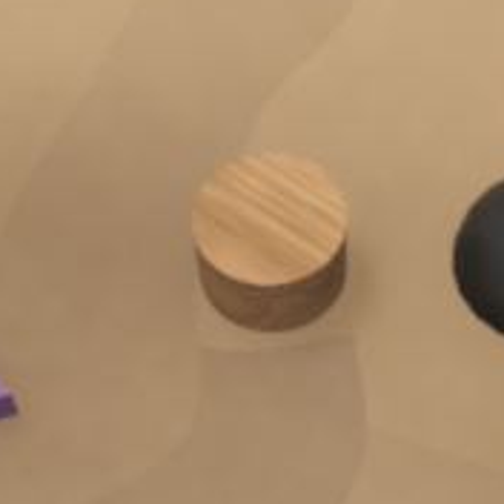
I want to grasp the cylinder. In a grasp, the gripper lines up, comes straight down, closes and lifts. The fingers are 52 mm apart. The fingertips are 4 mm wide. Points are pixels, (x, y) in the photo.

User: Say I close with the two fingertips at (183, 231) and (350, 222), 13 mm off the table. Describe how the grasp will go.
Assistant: It's held firmly, and lifts cleanly.
